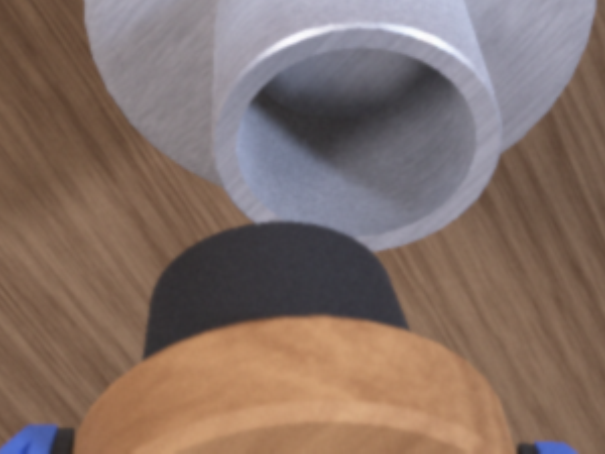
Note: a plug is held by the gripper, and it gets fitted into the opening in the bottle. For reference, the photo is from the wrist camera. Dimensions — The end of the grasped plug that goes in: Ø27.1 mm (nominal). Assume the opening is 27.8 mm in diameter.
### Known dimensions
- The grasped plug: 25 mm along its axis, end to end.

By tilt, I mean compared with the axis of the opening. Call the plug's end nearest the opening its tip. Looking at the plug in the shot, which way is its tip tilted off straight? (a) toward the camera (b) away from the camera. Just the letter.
a
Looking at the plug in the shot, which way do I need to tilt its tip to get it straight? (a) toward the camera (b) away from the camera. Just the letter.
b
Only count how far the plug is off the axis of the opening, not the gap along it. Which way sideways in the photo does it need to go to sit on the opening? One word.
right
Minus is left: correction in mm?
10.5 mm
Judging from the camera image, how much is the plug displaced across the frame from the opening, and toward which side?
10.5 mm toward the left
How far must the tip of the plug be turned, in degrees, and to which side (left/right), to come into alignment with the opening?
4 degrees, right
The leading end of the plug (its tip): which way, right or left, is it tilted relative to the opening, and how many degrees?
Left, 4°
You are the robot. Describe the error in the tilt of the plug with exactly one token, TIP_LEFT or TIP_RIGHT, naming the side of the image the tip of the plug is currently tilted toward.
TIP_LEFT
